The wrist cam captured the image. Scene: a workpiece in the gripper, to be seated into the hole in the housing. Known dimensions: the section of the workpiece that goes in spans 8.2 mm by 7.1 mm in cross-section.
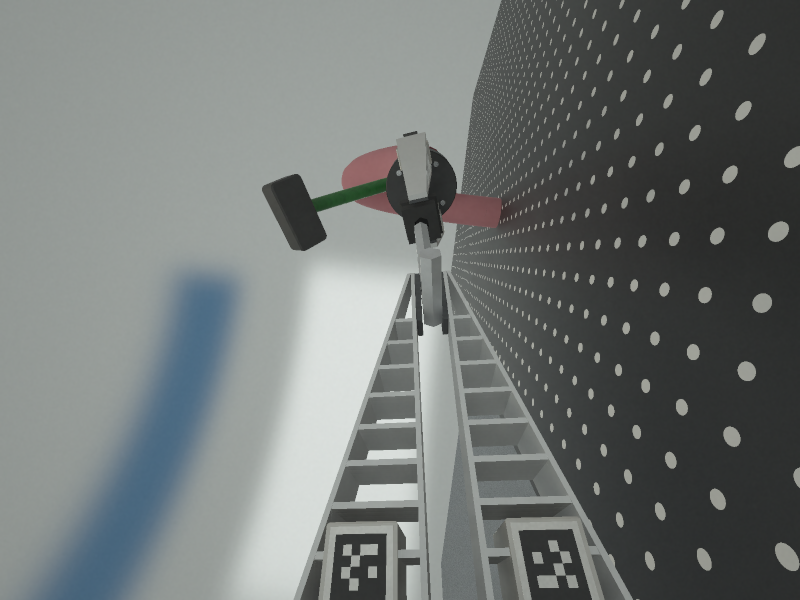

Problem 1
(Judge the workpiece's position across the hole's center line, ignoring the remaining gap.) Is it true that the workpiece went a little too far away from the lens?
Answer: No
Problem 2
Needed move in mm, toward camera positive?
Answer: -1.6 mm
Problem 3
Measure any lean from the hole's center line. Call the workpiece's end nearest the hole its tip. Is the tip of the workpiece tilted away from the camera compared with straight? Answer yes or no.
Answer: no
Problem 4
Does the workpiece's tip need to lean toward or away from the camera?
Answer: It needs to lean away from the camera.
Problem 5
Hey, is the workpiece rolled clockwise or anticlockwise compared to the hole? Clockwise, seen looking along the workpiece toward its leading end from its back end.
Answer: Clockwise
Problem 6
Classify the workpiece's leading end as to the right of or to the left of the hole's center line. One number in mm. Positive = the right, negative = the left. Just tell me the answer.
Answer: -0.7
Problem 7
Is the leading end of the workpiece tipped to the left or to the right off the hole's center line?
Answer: Left
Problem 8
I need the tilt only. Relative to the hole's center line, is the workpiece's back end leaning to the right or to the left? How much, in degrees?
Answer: 3° right
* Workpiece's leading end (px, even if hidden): (420, 228)
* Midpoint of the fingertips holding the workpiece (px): (428, 281)
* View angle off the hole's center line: 16°
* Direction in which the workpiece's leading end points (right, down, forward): [-0.02, -0.58, 0.81]
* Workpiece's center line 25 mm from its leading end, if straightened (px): (421, 242)
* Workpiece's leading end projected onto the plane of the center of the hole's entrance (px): (420, 221)
